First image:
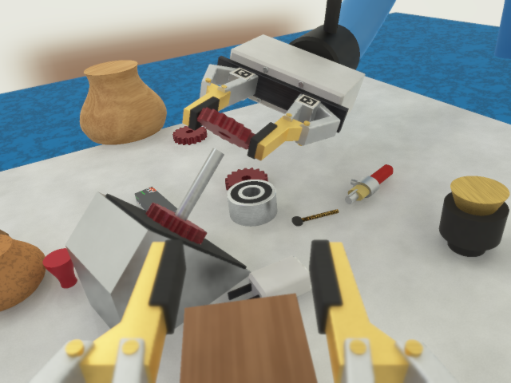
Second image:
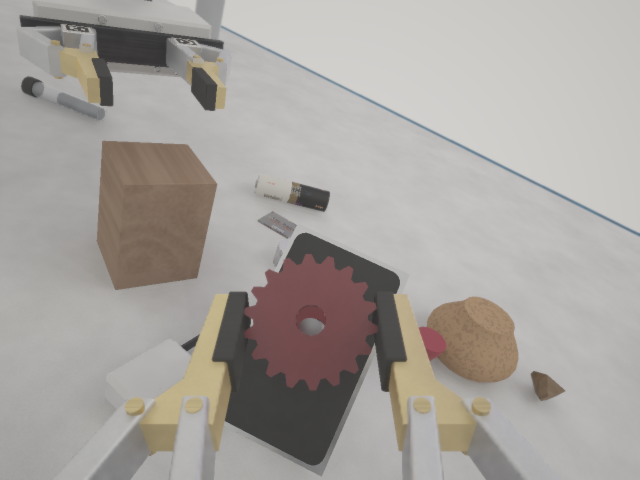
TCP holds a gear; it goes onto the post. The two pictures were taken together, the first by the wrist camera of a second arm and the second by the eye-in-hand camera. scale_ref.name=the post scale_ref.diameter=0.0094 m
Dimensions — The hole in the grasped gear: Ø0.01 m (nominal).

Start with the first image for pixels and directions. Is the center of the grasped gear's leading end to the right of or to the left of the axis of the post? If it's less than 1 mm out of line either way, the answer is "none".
left

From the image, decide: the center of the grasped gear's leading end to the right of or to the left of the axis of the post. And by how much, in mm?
2 mm left

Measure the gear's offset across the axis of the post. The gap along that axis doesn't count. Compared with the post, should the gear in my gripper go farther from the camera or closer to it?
It should go farther from the camera.

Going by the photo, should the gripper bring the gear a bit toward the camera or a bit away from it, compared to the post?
A bit away from the camera, 3 mm.
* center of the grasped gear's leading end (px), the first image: (224, 134)
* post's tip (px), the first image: (218, 151)
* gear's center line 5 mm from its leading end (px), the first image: (227, 128)
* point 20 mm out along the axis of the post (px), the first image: (232, 127)
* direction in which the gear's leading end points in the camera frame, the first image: [-0.47, 0.88, -0.07]
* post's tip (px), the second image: (309, 330)
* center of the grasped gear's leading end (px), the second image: (311, 320)
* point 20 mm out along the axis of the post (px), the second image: (306, 331)
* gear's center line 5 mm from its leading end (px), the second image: (310, 320)
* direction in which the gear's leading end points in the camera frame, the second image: [0.00, 0.20, 0.98]
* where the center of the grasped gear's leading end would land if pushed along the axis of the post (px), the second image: (312, 321)
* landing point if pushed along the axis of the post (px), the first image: (216, 149)

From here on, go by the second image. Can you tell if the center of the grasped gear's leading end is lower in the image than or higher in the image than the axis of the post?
higher

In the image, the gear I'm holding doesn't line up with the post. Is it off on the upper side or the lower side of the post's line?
upper
